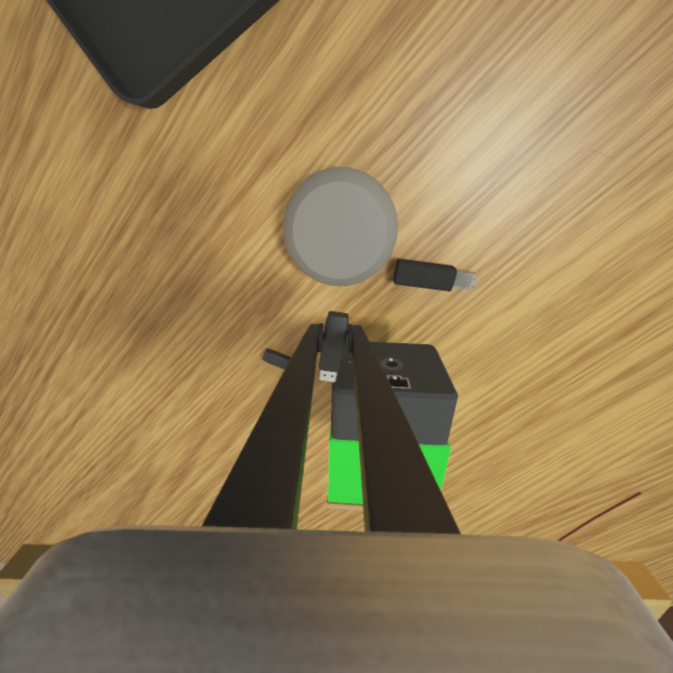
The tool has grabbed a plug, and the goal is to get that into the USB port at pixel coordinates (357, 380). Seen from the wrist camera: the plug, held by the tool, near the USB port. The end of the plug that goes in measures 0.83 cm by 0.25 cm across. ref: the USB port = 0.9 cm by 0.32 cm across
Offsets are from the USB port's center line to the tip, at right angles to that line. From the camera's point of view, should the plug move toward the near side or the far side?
Toward the far side.
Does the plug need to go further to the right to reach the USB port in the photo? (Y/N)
Y
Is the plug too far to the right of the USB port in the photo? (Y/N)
N
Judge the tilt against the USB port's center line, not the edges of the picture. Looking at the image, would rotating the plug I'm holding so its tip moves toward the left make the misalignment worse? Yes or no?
Yes
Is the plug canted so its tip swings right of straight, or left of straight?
Left
